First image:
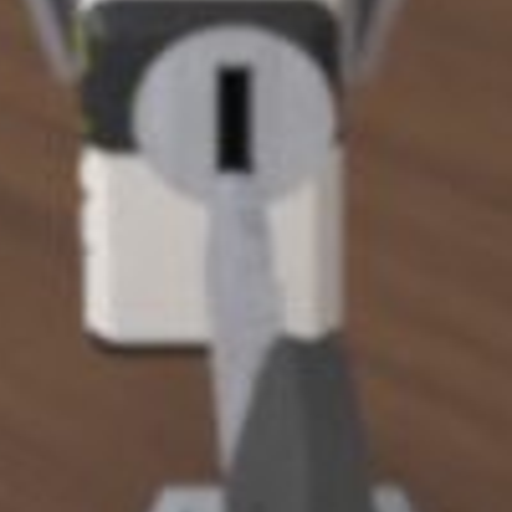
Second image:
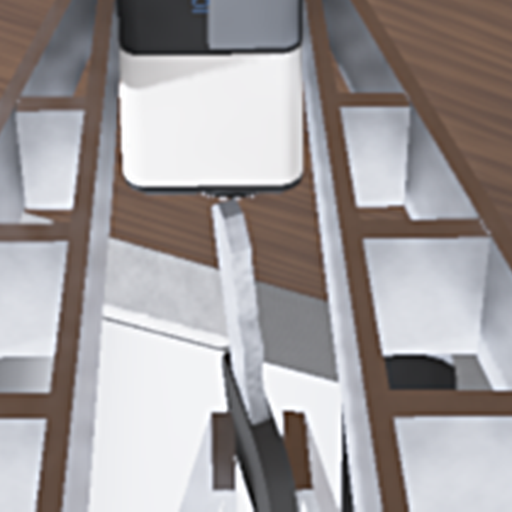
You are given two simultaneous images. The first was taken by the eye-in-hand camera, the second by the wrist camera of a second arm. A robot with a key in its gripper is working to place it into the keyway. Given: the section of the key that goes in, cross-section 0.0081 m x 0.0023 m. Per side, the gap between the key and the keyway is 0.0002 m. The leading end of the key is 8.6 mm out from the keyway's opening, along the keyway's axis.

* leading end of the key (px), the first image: [232, 194]
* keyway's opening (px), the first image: [234, 120]
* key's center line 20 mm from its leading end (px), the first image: [255, 366]
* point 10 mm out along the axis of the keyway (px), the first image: [232, 185]
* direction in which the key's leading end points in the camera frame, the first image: [-0.06, -0.35, 0.94]
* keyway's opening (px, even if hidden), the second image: [229, 150]
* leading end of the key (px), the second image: [229, 208]
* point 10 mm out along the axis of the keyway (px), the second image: [230, 228]
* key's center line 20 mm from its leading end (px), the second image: [246, 348]
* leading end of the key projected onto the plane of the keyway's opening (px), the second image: [228, 142]
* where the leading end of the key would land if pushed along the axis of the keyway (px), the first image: [234, 137]
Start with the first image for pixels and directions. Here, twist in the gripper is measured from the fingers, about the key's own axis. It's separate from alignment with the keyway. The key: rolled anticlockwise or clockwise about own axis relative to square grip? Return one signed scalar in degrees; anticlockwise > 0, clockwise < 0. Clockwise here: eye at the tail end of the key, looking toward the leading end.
-16
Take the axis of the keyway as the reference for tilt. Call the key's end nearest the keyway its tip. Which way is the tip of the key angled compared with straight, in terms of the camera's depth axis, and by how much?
Toward the camera, 2°
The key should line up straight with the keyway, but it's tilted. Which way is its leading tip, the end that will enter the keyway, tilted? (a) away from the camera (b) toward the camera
b
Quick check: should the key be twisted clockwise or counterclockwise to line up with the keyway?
counterclockwise
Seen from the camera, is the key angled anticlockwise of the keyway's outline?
No
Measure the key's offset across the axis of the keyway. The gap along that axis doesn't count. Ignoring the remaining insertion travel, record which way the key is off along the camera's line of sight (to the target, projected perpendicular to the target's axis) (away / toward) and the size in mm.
Away, 1.4 mm
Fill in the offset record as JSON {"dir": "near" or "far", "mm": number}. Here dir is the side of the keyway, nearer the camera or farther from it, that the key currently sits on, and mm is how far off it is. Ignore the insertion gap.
{"dir": "far", "mm": 1.4}
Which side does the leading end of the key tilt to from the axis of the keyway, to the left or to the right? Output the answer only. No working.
left
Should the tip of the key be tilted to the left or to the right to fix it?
The tip should be tilted to the right.
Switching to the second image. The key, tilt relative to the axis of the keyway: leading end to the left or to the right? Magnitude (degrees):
5 deg left
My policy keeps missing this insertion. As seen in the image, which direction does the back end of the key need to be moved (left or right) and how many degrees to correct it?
Left, 5 degrees
